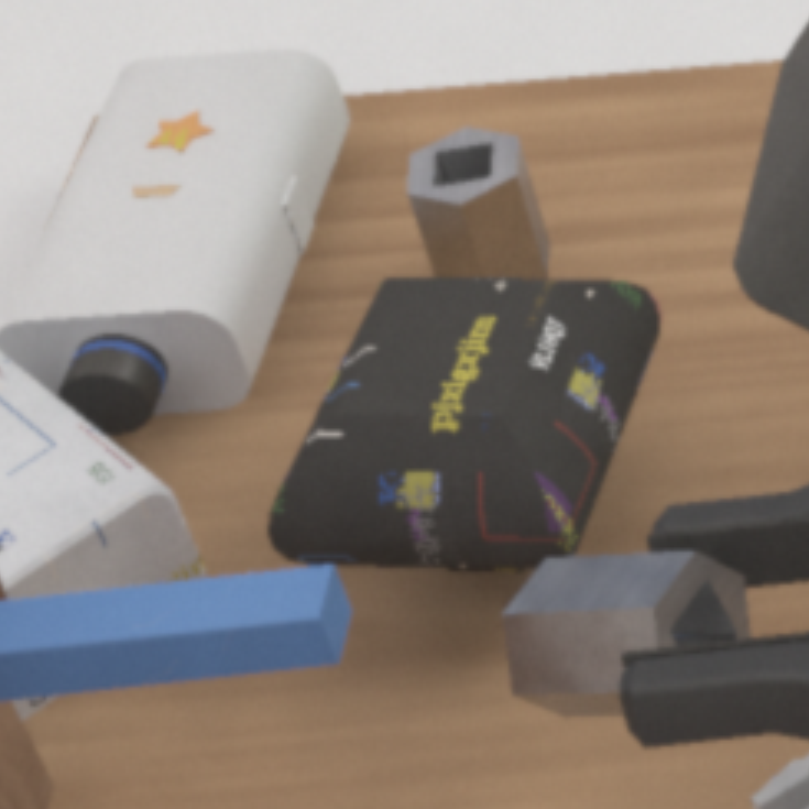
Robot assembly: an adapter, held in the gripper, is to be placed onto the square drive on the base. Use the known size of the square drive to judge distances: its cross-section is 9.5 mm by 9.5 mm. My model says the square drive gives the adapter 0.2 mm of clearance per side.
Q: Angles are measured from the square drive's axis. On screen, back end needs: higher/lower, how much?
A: Higher, 3°
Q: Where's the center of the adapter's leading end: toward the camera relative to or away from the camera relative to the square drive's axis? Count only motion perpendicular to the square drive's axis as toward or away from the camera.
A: Away
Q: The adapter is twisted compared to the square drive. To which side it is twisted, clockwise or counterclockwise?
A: Clockwise
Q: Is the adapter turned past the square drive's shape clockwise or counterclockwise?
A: clockwise
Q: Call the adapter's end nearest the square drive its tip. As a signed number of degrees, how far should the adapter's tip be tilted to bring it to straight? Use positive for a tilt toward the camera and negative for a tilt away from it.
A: +28°
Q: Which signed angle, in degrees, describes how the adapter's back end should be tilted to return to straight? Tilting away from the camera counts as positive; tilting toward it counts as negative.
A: +28°
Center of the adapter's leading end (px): (553, 637)
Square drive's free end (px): (335, 614)
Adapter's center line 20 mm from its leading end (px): (673, 633)
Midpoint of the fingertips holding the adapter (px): (641, 624)
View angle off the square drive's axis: 72 degrees
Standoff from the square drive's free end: 26.2 mm
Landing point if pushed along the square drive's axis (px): (352, 660)
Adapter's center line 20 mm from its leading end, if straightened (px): (705, 620)
